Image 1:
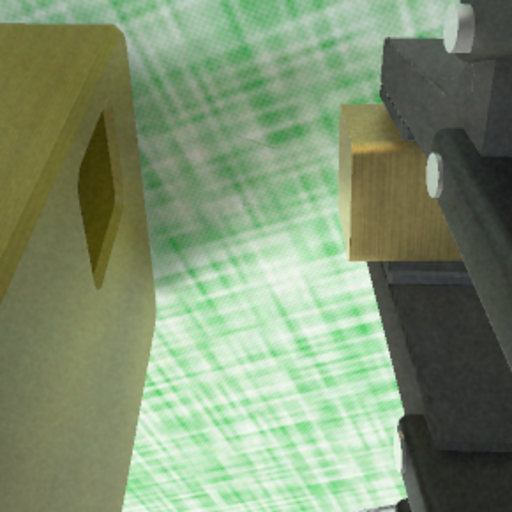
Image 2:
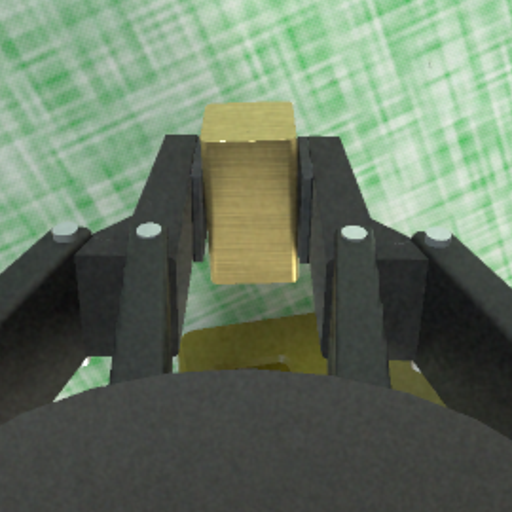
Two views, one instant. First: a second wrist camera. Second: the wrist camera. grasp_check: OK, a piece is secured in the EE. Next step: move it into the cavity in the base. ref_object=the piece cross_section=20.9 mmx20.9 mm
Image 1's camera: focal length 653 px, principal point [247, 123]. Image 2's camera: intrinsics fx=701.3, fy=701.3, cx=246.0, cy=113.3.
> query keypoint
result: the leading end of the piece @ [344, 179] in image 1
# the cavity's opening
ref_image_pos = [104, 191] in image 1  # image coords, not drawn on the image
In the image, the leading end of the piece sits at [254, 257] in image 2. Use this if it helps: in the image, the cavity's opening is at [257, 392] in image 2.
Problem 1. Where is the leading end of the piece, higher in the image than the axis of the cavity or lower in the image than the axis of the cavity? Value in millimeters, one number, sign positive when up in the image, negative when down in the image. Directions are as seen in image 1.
2.6
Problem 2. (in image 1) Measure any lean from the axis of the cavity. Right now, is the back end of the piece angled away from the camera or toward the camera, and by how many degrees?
Toward the camera, 2 degrees
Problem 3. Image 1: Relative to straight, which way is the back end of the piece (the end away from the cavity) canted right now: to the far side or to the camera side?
Camera side
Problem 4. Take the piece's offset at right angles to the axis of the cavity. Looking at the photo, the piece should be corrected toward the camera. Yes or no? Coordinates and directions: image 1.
Yes
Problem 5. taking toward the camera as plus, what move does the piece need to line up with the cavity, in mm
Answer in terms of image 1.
+3.8 mm
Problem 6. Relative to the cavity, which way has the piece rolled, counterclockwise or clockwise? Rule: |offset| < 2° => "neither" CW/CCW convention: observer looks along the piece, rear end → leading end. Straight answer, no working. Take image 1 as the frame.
clockwise
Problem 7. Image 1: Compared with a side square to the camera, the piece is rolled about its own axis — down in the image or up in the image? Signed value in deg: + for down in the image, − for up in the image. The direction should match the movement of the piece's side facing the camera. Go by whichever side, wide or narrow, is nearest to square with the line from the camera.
25
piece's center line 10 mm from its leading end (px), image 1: [404, 178]
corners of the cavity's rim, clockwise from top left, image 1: [109, 100], [123, 200], [98, 288], [78, 180]
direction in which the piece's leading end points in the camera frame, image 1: [-1.00, 0.02, 0.05]
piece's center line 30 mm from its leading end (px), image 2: [249, 149]
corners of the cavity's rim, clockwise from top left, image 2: [210, 369], [286, 357], [308, 416], [224, 431]
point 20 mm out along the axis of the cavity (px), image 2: [257, 331]
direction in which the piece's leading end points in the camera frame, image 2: [0.04, 0.91, 0.41]
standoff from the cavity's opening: 39.5 mm
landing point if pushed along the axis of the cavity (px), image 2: [254, 379]
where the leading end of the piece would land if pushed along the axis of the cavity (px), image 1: [110, 176]
